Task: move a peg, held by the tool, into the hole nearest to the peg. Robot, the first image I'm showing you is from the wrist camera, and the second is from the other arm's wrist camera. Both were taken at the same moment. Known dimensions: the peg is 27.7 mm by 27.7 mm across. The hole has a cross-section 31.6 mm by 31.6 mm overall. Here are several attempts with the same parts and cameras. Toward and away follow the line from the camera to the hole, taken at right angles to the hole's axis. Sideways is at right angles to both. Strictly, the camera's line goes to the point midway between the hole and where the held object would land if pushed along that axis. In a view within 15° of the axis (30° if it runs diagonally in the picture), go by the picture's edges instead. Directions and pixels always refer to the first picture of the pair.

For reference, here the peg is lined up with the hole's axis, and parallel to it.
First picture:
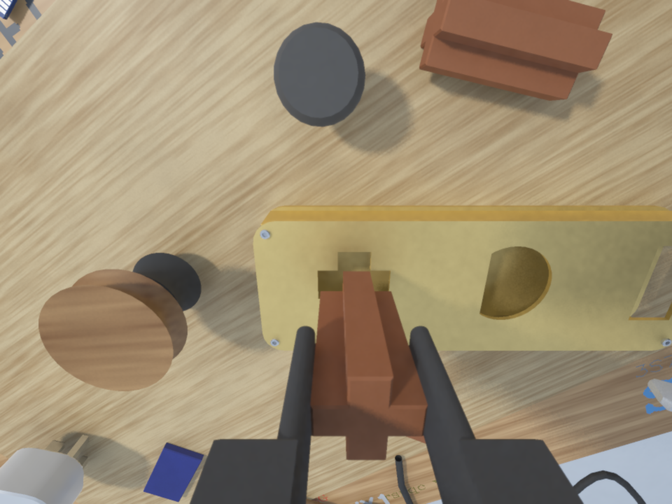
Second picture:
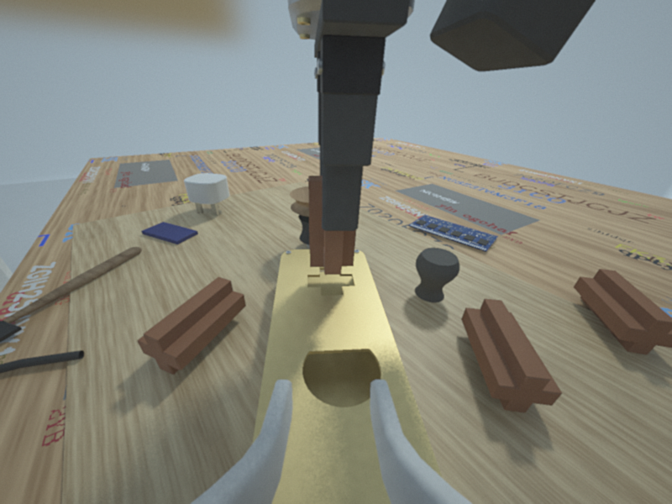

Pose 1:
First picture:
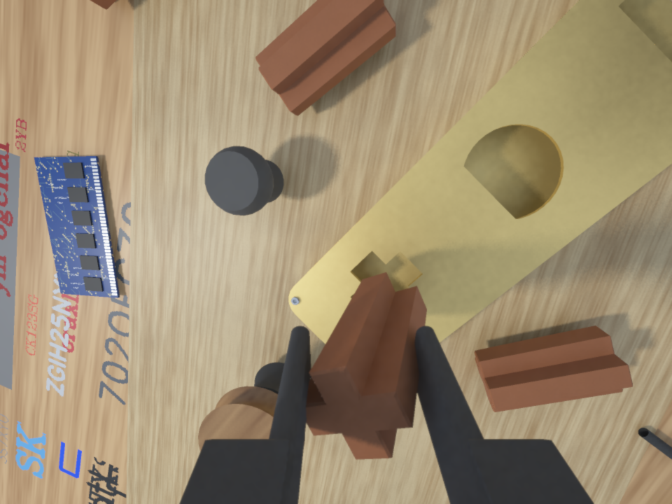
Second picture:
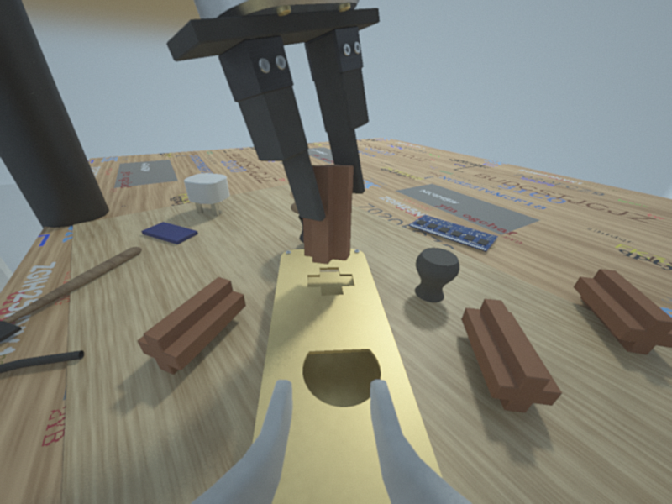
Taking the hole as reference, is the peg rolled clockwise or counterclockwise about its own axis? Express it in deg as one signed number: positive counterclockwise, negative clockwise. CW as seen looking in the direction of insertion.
-22

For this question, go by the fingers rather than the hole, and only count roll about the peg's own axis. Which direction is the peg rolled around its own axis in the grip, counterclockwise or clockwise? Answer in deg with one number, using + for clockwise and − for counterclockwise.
-26

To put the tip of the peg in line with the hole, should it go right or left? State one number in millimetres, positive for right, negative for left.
-2.0

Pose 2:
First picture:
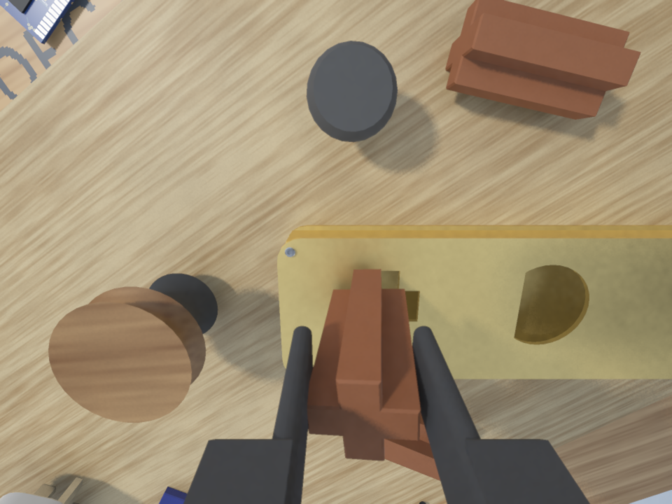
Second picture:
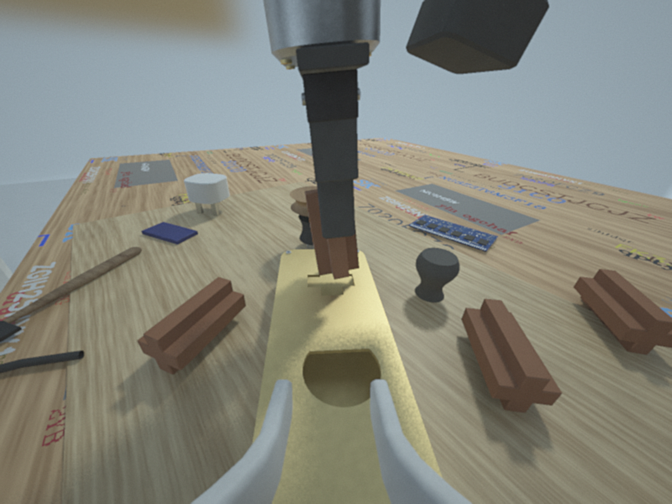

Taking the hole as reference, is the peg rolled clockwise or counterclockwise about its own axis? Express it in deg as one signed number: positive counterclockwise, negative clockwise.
5

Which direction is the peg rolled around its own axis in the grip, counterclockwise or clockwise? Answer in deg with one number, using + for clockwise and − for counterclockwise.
-5

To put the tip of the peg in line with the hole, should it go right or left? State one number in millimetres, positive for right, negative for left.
3.9

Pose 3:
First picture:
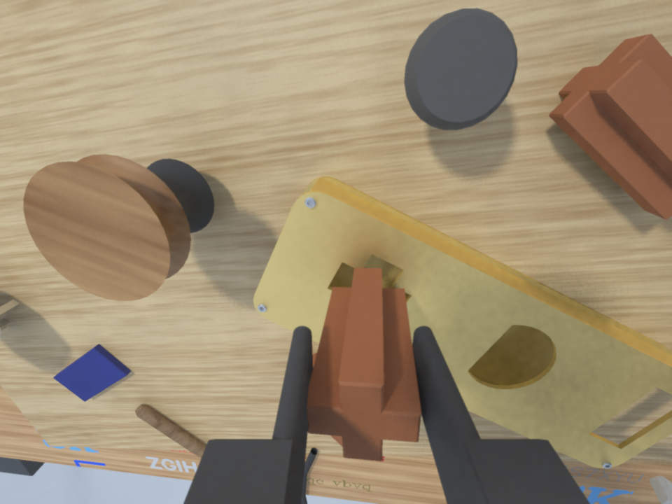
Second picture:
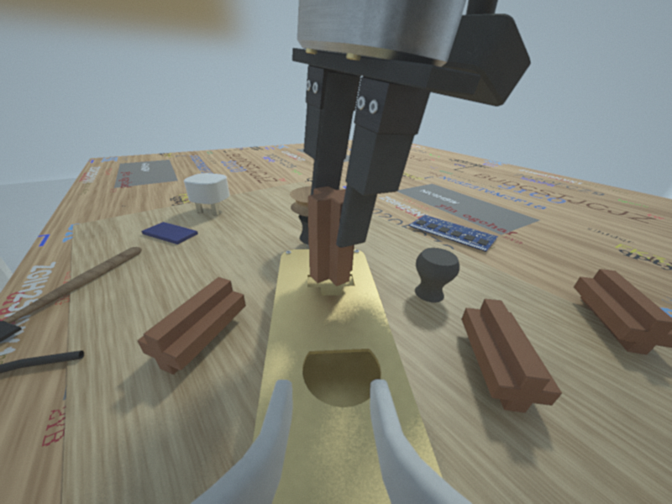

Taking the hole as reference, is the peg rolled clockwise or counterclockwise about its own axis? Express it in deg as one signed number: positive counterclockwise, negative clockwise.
28

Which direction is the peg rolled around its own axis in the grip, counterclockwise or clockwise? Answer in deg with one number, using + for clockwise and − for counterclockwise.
-3

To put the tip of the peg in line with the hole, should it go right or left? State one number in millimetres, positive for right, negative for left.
0.1

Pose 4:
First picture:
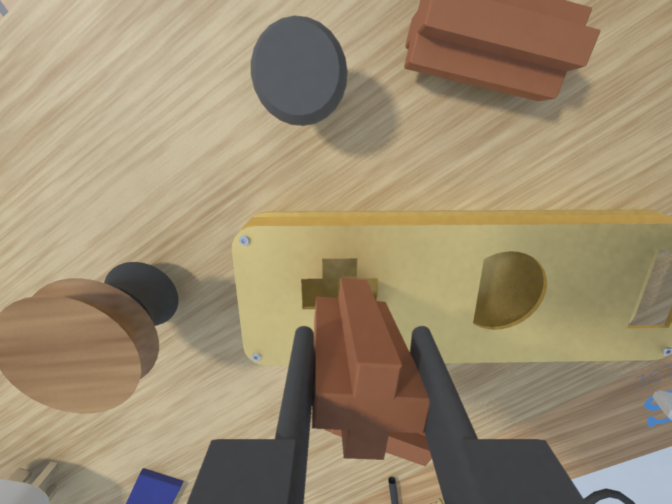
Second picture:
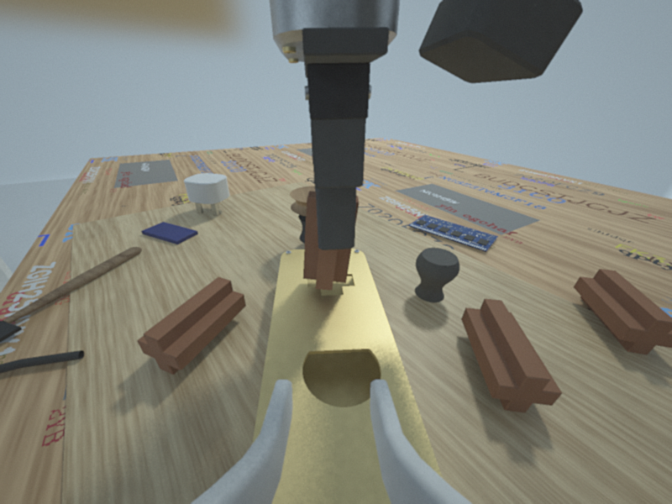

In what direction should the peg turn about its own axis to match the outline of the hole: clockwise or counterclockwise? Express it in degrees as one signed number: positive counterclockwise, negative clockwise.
6

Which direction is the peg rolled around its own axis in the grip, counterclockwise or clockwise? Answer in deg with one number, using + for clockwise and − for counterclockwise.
6

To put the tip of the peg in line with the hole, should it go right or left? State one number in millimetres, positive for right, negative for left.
-3.4

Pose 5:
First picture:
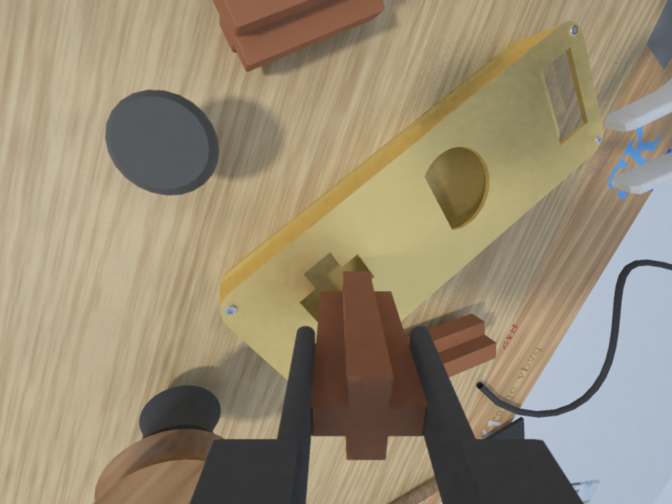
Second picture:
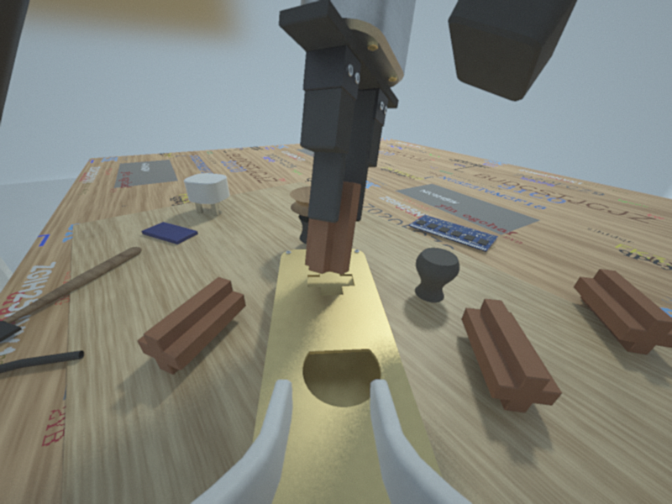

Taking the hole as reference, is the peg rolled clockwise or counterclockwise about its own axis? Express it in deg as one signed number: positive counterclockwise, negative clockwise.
-35

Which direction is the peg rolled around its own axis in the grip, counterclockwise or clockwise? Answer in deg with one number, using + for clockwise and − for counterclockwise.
0

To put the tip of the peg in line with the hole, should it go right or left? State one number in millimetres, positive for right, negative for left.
-1.8
